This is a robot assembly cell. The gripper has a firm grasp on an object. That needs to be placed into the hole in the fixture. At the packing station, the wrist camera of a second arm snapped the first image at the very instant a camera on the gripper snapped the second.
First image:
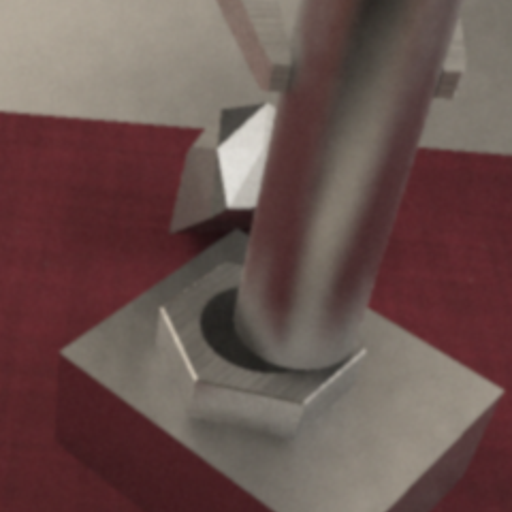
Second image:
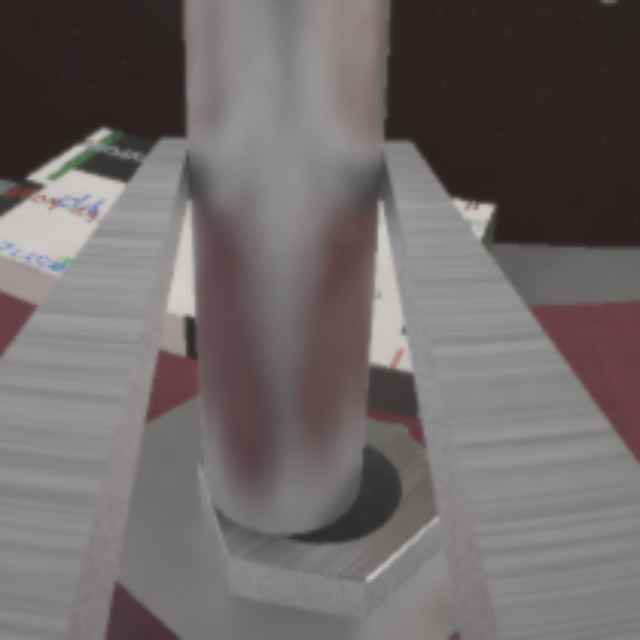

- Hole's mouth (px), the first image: [262, 327]
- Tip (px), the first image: [295, 325]
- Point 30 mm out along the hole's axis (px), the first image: [289, 213]
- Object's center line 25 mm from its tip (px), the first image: [319, 230]
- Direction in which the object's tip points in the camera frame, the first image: [-0.04, 0.69, 0.72]
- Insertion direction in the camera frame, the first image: [-0.05, 0.69, 0.72]
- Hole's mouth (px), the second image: [322, 486]
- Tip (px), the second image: [283, 478]
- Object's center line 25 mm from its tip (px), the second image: [283, 367]
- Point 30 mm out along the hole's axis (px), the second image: [326, 353]
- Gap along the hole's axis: 1.7 mm
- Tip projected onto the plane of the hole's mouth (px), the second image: [283, 484]
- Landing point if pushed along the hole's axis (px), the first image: [293, 330]
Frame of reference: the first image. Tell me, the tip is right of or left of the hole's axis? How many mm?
6.3 mm right
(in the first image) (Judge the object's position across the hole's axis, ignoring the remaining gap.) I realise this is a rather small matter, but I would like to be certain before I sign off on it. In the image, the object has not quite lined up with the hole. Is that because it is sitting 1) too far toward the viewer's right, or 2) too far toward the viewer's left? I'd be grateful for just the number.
1
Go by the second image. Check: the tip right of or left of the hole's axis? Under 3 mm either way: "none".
Left
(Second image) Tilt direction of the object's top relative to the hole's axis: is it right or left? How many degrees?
0°
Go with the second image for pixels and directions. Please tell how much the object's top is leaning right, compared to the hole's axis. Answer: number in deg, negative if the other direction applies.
0
